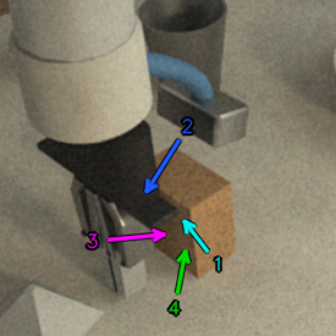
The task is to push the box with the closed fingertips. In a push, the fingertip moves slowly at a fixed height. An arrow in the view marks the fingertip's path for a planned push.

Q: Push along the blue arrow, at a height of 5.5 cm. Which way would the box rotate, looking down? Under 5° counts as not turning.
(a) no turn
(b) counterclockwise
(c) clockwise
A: b
